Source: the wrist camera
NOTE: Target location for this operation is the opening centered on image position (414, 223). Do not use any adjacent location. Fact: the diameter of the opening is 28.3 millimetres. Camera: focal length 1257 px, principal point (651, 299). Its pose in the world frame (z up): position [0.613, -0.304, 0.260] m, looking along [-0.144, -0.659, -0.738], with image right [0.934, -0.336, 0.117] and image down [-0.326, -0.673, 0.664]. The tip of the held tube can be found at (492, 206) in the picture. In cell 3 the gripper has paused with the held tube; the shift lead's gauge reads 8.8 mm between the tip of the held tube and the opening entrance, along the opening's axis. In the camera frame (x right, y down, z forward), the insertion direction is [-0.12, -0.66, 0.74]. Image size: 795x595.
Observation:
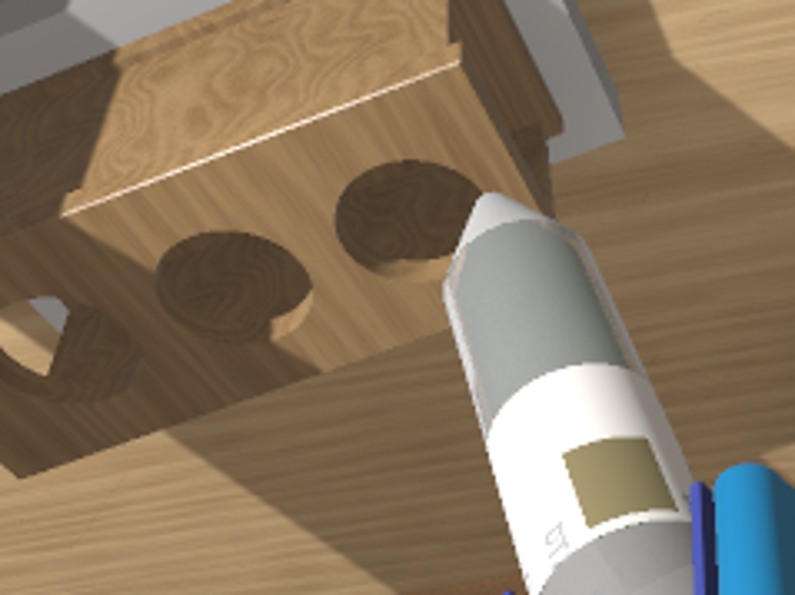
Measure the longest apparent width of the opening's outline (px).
158 px
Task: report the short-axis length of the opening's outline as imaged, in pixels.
121 px
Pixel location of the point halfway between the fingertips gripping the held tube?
(650, 580)
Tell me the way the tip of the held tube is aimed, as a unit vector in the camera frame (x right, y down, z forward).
[-0.30, -0.60, 0.74]
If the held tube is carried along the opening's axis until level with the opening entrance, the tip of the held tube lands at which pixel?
(491, 176)
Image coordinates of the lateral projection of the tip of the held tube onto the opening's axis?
(413, 254)
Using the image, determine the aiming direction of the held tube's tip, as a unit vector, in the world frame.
[-0.19, 0.02, -0.98]
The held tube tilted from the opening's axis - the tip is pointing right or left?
left
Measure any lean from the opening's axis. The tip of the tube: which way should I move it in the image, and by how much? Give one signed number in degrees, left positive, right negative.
-10°
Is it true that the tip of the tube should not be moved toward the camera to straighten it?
No
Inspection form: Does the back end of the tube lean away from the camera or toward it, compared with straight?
The back end leans 4° toward the camera.
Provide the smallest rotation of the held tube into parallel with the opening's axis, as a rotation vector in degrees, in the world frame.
[-1, -11, 0]
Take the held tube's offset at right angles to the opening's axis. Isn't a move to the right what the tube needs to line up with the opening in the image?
No
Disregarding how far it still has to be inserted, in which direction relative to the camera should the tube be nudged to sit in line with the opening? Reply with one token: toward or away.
away
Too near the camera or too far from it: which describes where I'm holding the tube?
Too near the camera.
